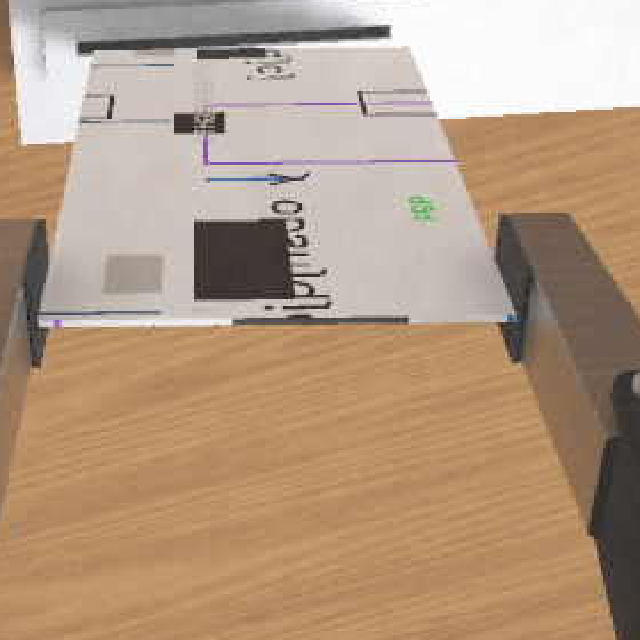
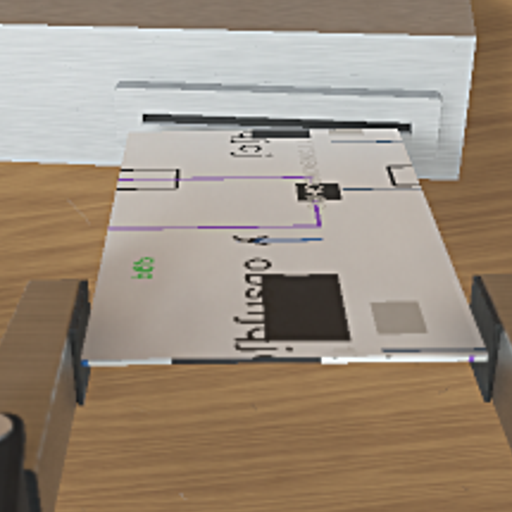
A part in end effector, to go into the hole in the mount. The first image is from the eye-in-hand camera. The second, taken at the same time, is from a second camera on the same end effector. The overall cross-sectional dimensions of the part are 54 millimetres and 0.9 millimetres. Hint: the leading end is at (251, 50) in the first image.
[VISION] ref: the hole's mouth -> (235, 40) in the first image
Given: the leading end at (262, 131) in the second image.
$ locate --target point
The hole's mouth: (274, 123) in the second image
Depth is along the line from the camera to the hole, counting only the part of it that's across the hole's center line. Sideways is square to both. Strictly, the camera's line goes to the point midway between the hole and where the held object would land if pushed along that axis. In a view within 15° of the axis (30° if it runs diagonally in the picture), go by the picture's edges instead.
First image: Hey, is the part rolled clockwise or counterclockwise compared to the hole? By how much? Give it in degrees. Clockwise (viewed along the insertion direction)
0°
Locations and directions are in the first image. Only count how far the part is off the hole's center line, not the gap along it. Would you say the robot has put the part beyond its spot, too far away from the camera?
Yes
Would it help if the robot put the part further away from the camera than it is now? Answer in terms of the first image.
No
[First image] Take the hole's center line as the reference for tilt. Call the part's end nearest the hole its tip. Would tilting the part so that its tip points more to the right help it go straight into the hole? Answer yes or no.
no
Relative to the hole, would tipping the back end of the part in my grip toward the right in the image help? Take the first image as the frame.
Yes
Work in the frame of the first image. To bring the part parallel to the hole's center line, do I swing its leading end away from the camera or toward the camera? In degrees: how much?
0°
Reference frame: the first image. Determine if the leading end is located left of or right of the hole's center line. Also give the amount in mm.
1 mm right
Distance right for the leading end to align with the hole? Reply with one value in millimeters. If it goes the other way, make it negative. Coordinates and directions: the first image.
-1
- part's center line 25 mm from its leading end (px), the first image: (256, 108)
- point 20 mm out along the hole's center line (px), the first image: (255, 74)
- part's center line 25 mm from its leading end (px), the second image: (267, 180)
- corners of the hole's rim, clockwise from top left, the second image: (144, 114), (407, 124), (406, 132), (145, 123)
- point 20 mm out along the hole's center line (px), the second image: (264, 168)
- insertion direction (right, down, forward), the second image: [0.14, -0.59, 0.80]
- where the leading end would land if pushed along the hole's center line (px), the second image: (264, 121)
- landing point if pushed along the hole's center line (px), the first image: (246, 42)
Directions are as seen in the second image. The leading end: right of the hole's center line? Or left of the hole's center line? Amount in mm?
2 mm left
